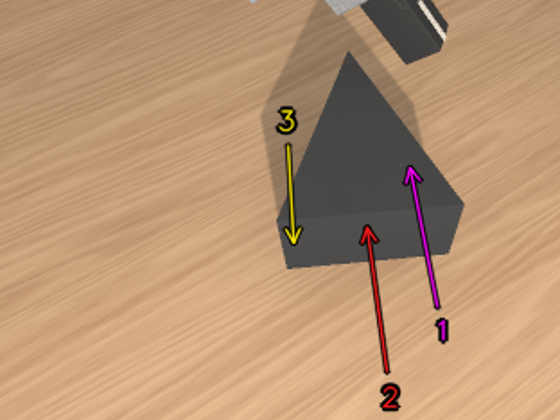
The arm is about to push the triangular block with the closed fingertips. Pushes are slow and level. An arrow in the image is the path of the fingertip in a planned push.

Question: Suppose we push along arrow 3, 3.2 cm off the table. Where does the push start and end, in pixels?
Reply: From (288, 145) to (293, 243)

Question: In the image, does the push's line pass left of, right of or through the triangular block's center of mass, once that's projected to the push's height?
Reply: Left of it

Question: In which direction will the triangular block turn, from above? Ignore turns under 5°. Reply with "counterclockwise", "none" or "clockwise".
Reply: counterclockwise
